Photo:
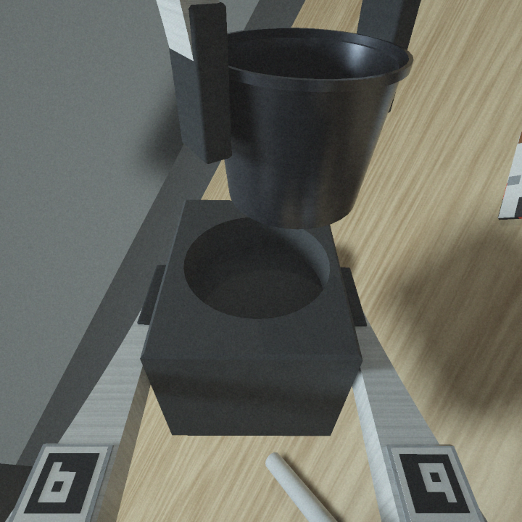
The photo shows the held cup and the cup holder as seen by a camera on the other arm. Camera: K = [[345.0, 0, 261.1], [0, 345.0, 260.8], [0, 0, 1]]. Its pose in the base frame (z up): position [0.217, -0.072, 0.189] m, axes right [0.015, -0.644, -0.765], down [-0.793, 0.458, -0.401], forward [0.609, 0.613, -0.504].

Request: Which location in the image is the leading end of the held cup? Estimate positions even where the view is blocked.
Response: (292, 190)
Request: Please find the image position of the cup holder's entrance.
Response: (257, 260)
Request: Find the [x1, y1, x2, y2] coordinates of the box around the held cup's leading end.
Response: [229, 160, 355, 228]
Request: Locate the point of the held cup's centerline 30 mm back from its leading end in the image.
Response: (302, 87)
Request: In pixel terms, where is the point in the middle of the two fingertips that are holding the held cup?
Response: (296, 126)
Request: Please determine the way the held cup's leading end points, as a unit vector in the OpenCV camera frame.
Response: [-0.02, 0.72, 0.69]
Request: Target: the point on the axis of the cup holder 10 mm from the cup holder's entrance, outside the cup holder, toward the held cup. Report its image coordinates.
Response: (257, 239)
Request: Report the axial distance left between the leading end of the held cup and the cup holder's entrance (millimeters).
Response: 27.8 mm
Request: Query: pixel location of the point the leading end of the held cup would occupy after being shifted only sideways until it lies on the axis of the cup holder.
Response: (258, 194)
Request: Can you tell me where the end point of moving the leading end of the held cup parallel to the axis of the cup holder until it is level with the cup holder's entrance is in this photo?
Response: (285, 255)
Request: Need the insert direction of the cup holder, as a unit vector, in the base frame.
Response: [-0.15, 0.77, -0.62]
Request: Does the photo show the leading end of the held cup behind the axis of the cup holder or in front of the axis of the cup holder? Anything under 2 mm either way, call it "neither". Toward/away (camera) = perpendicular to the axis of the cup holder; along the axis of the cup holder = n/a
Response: behind
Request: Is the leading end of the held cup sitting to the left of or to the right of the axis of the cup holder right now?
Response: right
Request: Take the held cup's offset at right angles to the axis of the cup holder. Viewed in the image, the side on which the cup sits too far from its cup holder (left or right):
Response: Right
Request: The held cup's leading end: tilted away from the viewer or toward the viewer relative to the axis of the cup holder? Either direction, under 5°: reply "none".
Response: none
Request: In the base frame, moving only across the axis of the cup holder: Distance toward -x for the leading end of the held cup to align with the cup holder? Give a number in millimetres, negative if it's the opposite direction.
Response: 2.9
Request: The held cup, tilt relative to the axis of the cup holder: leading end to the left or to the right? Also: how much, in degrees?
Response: 0°
